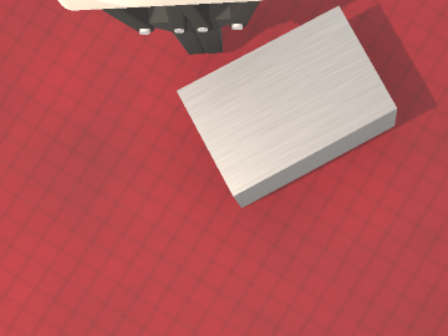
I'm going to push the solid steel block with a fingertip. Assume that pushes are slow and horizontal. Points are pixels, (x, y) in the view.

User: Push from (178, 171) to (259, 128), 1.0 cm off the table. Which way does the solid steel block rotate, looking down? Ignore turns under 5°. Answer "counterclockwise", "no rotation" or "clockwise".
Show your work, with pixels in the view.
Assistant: In the view, it goes mostly right.
The center of mass is at (289, 109). Projected to the push's height, it's at (290, 113).
The push's line passes through the center of mass.
Pushing right, through the center of mass, slides it with almost no turn.
Answer: no rotation
